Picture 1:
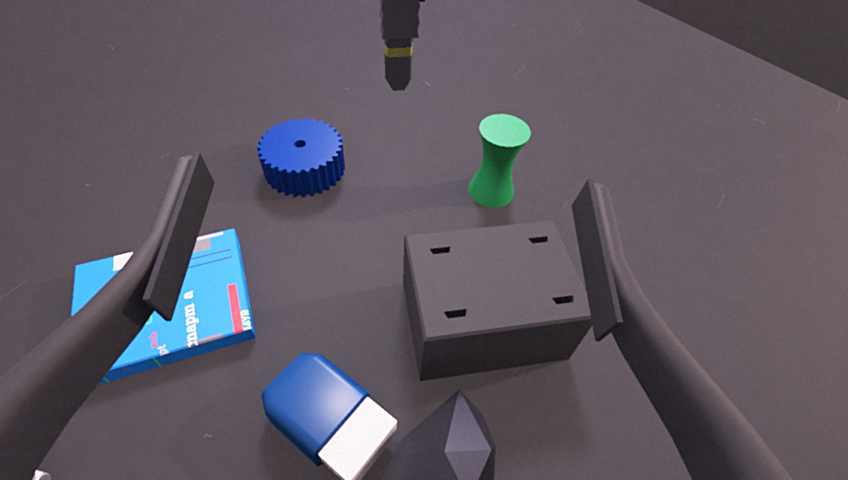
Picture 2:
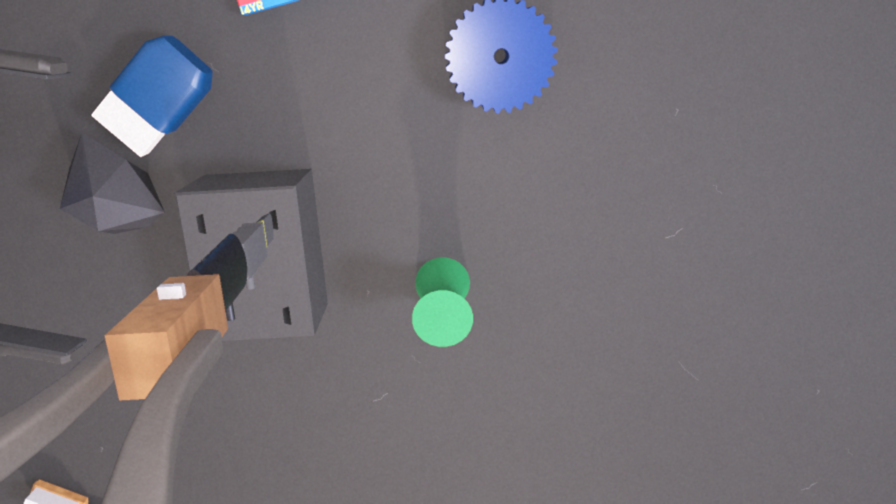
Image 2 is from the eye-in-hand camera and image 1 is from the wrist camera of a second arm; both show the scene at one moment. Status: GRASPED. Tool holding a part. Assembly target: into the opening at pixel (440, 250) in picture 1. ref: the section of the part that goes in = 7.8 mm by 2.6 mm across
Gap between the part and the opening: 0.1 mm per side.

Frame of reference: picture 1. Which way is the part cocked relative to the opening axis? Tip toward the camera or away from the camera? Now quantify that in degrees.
0°

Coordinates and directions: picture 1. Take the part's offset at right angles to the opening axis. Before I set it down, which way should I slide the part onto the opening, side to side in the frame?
Right

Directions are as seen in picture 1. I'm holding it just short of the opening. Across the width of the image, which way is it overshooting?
To the left.

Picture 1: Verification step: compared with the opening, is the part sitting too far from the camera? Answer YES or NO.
YES
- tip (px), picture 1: (398, 89)
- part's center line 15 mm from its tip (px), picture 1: (399, 40)
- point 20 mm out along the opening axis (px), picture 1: (445, 215)
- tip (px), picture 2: (270, 223)
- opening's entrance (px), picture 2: (273, 220)
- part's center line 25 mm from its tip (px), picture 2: (247, 249)
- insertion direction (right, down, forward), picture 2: [-0.01, -0.30, 0.95]
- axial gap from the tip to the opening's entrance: 61 mm
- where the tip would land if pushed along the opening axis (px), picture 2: (308, 180)
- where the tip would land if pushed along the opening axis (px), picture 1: (397, 224)
